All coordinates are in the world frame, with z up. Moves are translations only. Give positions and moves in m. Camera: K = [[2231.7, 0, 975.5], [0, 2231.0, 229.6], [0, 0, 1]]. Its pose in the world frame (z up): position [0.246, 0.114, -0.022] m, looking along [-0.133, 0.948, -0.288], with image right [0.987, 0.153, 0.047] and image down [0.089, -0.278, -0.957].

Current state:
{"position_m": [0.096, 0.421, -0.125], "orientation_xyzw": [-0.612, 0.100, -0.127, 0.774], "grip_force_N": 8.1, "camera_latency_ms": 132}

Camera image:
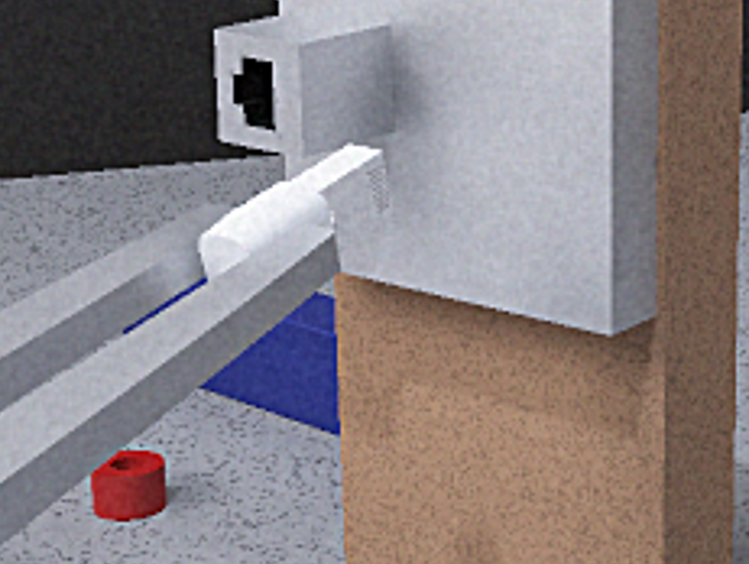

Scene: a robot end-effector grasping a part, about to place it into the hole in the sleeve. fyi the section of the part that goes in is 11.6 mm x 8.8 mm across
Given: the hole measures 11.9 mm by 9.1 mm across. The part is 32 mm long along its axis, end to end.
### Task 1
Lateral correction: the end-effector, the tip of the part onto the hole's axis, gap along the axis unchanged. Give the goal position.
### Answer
[0.064, 0.432, -0.118]

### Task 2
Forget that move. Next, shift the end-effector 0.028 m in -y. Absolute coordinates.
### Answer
[0.096, 0.393, -0.125]
